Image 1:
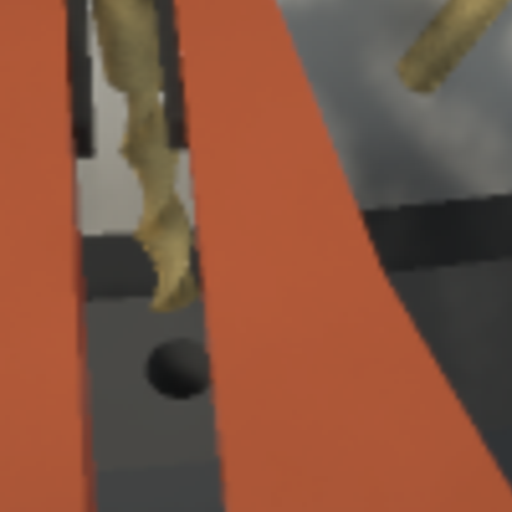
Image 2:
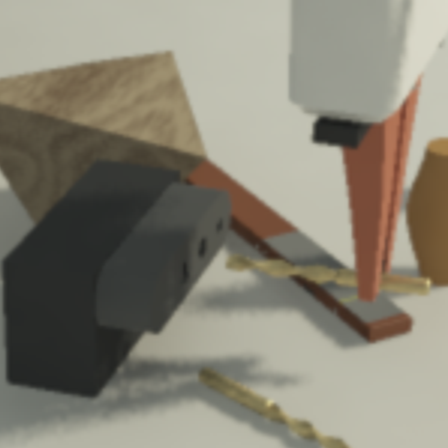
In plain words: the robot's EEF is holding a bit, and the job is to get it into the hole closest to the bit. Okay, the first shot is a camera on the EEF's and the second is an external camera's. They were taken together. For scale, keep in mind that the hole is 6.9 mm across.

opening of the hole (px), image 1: (181, 368)
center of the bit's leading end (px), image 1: (174, 300)
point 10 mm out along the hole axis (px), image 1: (176, 313)
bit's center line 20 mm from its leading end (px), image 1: (152, 173)
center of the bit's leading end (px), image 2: (227, 261)
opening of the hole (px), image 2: (202, 248)
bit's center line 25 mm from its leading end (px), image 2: (309, 272)
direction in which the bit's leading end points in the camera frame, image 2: [-0.98, -0.11, 0.19]
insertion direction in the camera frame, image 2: [-0.96, -0.13, 0.24]
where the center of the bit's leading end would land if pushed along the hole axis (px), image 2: (202, 257)
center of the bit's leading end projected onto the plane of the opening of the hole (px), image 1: (178, 342)
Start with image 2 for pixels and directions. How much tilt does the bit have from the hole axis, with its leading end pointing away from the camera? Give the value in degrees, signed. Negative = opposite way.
-3
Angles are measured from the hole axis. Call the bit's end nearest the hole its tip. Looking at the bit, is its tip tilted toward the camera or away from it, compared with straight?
toward
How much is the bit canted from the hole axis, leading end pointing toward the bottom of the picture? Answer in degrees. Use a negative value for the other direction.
+1
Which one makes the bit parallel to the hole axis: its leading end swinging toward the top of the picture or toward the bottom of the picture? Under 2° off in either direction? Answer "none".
none
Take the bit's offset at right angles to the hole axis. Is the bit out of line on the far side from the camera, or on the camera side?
On the far side from the camera, 2 mm.
